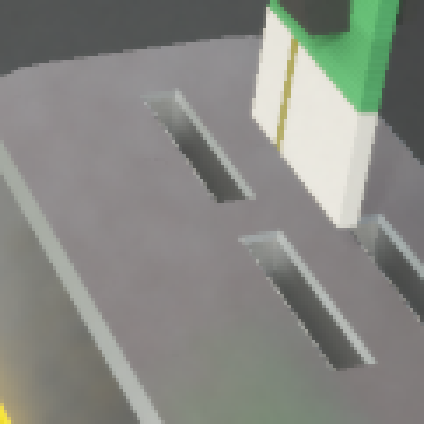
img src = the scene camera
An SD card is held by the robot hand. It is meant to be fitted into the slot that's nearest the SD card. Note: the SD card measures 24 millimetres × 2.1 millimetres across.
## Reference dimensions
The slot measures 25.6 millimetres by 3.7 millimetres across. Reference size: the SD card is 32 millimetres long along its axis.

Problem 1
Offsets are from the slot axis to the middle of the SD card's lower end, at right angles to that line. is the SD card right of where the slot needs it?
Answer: no

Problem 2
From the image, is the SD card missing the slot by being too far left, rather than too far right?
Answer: Yes

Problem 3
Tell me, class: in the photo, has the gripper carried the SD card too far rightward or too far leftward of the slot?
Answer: It has carried it too far leftward.

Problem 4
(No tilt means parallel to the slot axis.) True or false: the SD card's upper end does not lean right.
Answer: false

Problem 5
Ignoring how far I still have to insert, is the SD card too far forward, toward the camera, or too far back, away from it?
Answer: It's too far back.

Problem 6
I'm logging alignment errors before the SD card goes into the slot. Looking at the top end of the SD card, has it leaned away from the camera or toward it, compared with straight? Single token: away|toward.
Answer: away

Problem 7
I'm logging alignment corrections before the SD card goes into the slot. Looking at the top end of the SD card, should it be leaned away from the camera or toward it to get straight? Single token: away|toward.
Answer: toward

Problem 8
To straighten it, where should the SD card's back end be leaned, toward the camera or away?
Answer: It should be leaned toward the camera.
